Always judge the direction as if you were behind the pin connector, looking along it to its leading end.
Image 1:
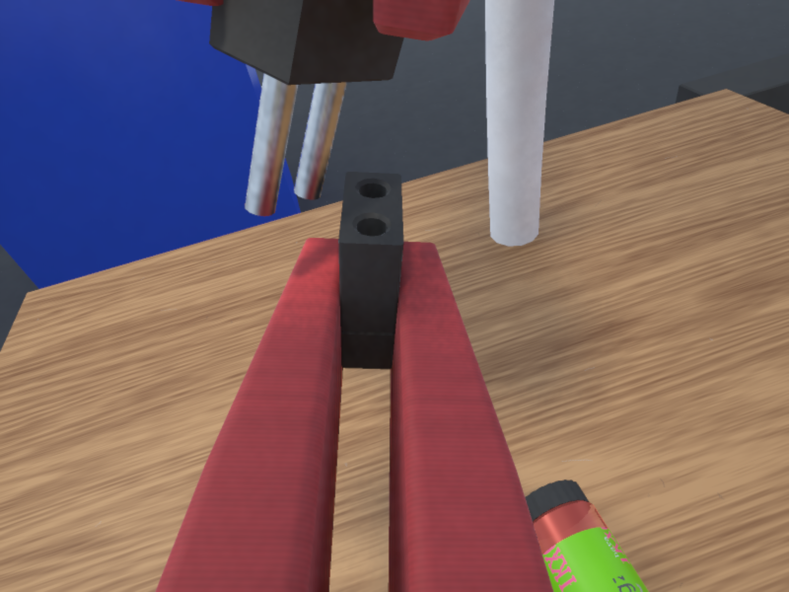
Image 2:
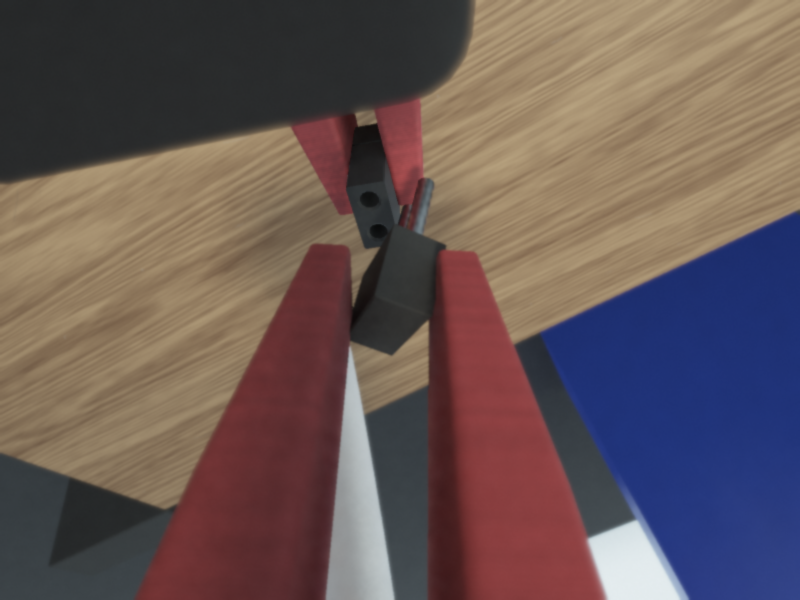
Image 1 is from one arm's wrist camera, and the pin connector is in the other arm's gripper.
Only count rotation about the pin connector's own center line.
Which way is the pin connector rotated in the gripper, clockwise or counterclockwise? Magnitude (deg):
Clockwise, 18.6°
